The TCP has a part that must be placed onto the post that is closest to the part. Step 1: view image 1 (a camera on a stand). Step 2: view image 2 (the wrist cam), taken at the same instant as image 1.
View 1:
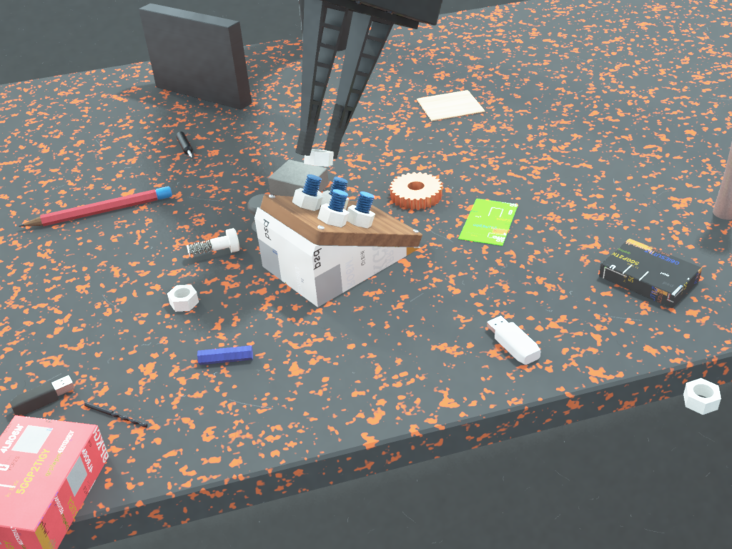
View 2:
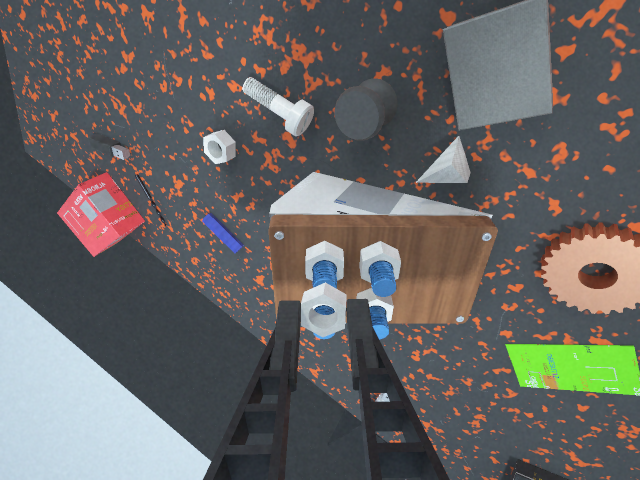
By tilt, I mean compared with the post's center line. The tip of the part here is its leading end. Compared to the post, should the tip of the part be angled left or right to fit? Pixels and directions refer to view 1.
Left.

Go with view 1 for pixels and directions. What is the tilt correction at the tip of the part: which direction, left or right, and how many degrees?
Left, 13°

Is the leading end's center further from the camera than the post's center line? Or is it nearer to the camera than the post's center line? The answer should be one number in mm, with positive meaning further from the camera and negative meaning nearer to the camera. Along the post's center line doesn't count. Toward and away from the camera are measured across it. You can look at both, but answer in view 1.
-0.1

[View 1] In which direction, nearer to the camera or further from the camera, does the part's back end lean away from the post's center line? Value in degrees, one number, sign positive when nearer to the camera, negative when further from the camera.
-5

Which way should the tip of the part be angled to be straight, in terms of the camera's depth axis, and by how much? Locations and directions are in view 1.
Away from the camera, 5°
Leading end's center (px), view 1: (318, 164)
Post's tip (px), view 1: (314, 176)
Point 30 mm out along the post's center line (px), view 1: (326, 139)
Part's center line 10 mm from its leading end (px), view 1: (319, 151)
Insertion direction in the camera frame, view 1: [-0.30, 0.90, 0.31]
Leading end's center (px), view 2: (325, 303)
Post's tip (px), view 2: (324, 288)
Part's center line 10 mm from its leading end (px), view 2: (323, 316)
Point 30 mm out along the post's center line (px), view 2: (325, 338)
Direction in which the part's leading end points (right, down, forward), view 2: [0.10, -0.39, 0.92]
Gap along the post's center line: 9.9 mm
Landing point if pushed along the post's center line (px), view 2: (324, 288)
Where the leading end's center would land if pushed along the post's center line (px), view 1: (314, 176)

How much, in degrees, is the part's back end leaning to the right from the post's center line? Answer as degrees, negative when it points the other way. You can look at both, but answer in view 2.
-5

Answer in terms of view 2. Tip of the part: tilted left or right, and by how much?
Right by 5°
